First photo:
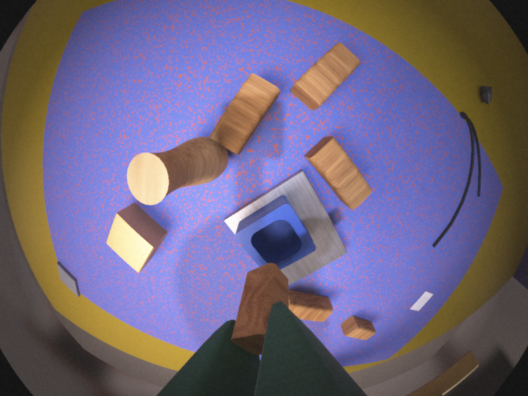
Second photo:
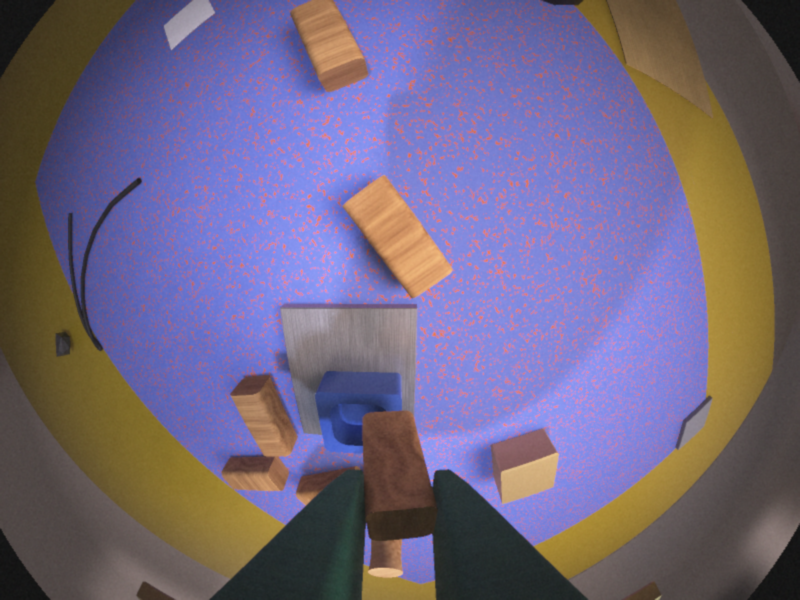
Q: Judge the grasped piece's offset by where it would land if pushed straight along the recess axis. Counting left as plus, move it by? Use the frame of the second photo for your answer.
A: 12 mm
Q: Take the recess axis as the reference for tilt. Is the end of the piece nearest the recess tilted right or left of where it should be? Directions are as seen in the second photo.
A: left
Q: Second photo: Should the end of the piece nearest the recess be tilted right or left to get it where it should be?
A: right
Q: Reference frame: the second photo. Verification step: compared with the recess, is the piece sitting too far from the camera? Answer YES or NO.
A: NO
